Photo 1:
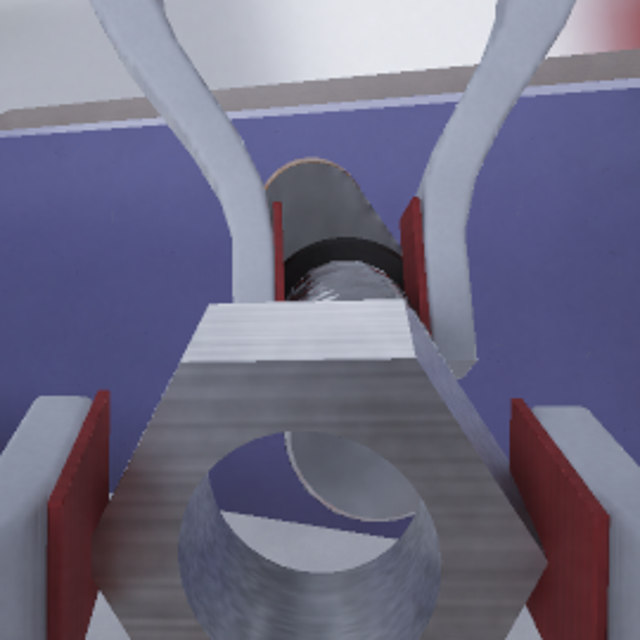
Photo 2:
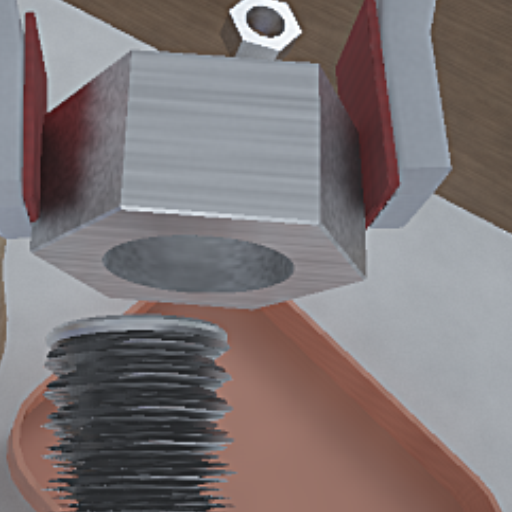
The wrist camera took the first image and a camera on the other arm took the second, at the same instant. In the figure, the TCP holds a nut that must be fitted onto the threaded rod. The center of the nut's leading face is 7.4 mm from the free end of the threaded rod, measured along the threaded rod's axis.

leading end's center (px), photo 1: (314, 466)
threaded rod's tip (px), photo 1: (377, 431)
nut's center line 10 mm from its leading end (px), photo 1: (310, 517)
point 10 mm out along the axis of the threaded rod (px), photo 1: (389, 472)
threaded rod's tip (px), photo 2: (135, 333)
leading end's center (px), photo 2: (196, 267)
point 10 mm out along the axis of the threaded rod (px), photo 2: (133, 244)
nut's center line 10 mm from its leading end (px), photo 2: (200, 183)
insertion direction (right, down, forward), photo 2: [0.00, 0.95, -0.31]
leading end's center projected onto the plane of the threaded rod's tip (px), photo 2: (199, 333)
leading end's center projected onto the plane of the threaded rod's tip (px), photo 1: (311, 436)
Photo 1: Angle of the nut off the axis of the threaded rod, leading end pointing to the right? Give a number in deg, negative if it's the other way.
5
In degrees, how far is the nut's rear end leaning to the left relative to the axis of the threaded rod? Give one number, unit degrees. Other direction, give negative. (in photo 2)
-5
